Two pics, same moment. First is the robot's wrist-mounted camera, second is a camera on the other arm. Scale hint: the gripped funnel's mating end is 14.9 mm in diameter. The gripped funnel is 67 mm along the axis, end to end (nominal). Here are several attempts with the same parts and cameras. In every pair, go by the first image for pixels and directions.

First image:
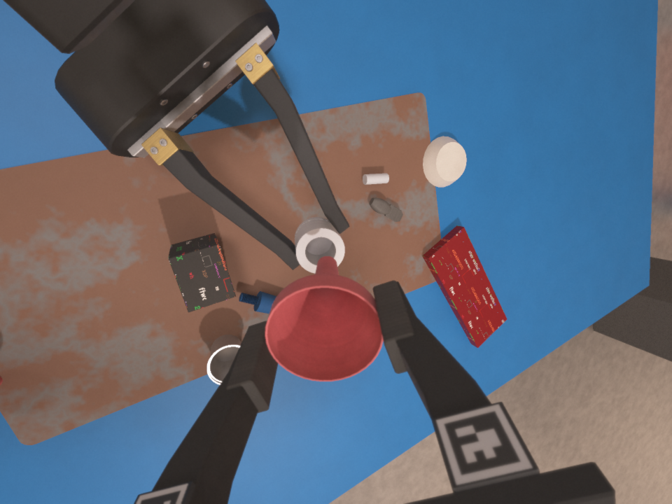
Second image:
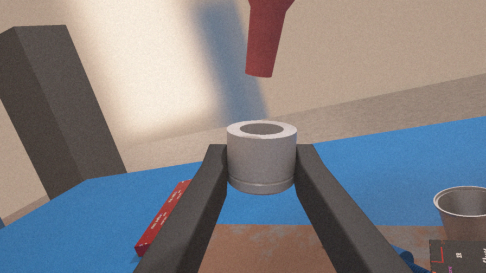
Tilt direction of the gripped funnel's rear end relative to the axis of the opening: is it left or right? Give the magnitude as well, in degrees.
Left, 8°
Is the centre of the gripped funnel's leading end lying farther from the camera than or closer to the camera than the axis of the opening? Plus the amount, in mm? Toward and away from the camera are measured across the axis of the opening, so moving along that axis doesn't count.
Closer, 1.2 mm
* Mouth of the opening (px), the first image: x=320, y=251

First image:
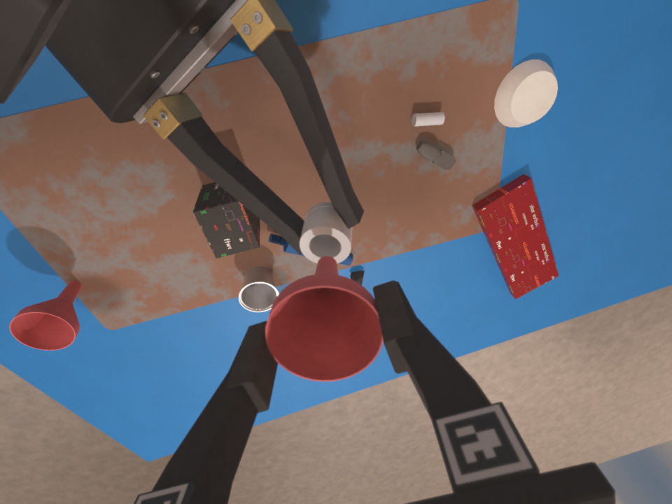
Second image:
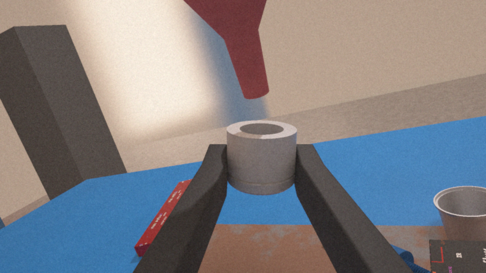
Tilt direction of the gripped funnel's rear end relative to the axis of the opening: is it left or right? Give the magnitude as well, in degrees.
Right, 2°
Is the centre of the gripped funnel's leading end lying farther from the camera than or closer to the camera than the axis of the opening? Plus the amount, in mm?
Closer, 0.8 mm
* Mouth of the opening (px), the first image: x=325, y=246

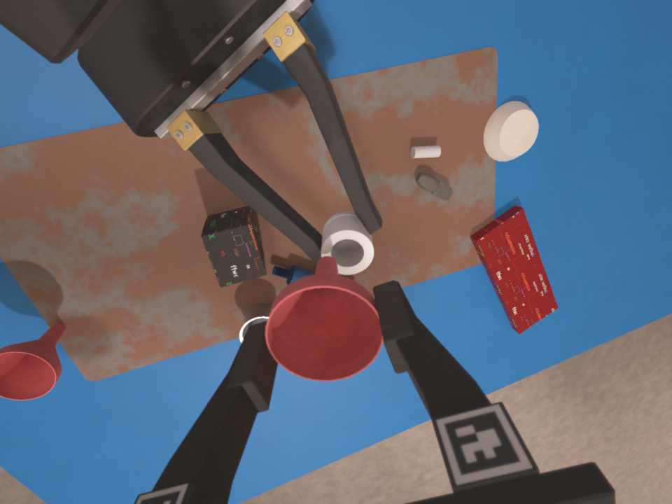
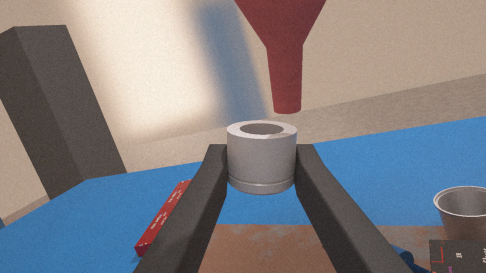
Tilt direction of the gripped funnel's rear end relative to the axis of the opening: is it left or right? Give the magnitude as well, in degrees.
Right, 1°
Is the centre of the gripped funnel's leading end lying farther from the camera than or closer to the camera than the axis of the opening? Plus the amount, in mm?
Farther, 2.0 mm
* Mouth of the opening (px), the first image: x=347, y=253

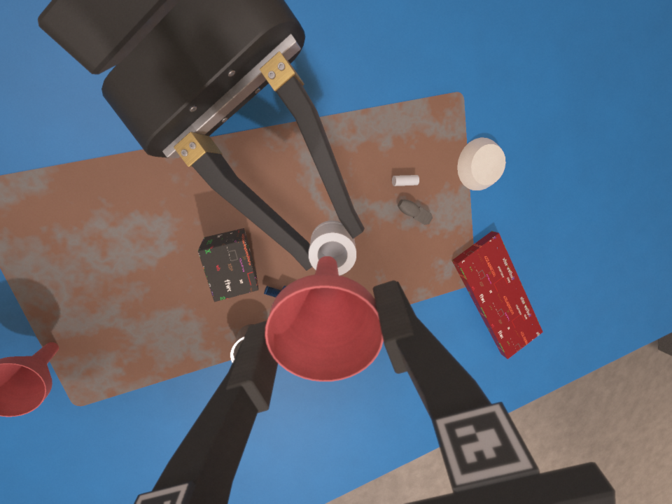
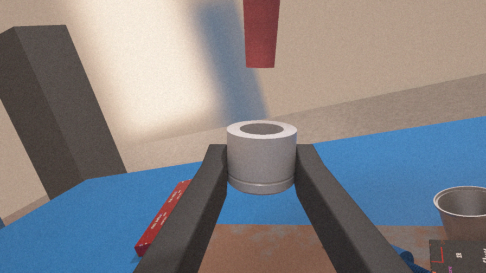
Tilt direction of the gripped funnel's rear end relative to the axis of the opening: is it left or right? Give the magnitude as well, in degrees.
0°
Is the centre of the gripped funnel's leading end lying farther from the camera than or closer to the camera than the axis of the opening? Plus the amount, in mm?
Closer, 6.6 mm
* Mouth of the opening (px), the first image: x=332, y=255

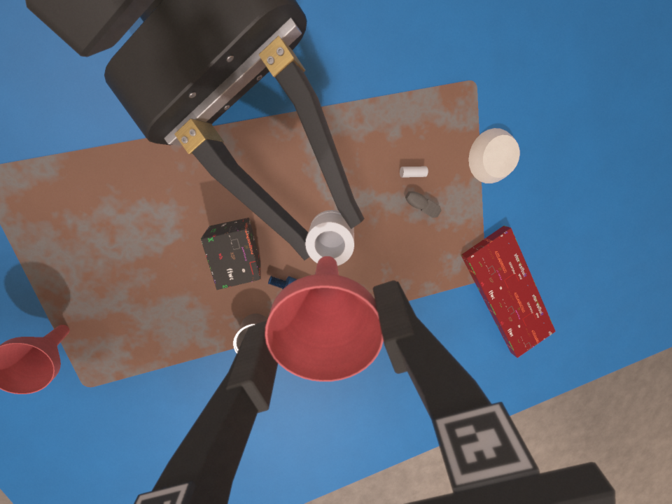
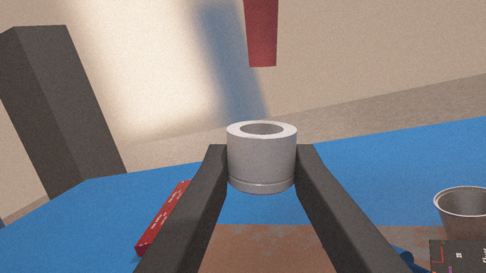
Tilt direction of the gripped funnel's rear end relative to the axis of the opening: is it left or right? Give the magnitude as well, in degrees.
Right, 3°
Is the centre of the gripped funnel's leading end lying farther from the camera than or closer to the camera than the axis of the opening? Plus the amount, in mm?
Farther, 0.3 mm
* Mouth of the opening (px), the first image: x=329, y=245
